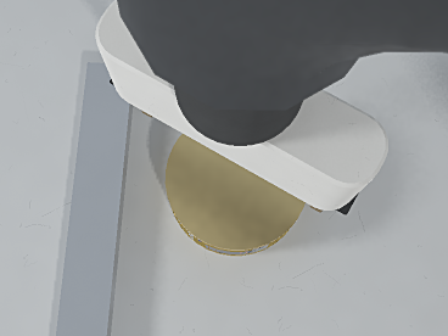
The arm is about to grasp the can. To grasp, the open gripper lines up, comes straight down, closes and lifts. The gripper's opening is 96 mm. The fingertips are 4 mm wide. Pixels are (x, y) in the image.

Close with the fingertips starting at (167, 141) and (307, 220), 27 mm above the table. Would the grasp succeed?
Yes
